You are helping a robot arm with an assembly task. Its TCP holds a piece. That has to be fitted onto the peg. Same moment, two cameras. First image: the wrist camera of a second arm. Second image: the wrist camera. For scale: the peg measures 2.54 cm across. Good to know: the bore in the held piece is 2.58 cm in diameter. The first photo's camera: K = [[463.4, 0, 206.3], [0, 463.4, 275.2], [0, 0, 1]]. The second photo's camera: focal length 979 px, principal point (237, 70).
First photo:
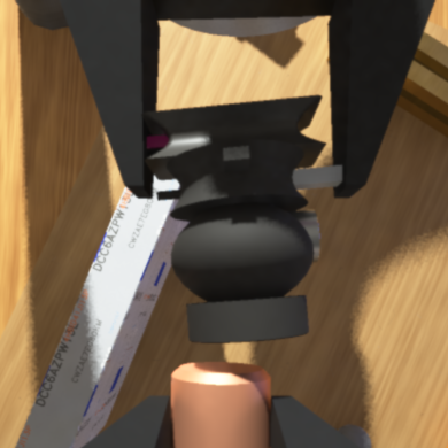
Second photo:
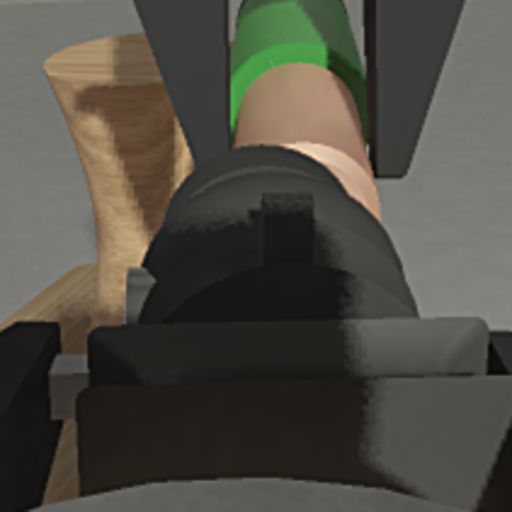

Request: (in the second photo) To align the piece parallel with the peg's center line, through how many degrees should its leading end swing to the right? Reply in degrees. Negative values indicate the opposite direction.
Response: 5
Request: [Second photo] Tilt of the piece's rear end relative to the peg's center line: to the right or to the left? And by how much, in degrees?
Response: right, 5 degrees
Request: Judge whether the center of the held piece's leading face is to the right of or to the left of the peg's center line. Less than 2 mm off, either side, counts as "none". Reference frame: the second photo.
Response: left
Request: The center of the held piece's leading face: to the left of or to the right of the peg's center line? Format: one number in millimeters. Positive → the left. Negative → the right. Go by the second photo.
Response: 7
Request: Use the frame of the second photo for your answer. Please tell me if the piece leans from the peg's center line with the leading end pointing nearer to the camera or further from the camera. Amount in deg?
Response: further, 1 degree
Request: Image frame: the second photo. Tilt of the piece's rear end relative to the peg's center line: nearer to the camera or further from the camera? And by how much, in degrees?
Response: nearer, 1 degree
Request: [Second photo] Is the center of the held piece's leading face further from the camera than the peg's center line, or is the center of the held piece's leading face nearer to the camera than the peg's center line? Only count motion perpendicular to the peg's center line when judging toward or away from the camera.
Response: nearer
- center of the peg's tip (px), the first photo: (221, 367)
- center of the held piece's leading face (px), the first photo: (248, 336)
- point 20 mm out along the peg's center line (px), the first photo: (222, 289)
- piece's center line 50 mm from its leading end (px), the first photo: (233, 144)
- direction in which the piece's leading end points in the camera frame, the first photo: [0.08, 1.00, -0.05]
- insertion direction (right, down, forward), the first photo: [-0.01, 1.00, -0.05]
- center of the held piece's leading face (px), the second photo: (260, 237)
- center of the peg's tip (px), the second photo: (303, 220)
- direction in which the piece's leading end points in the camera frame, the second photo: [-0.05, -0.26, 0.96]
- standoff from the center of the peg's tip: 8 mm
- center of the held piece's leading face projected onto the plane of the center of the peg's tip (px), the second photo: (261, 215)
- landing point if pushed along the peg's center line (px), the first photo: (248, 368)
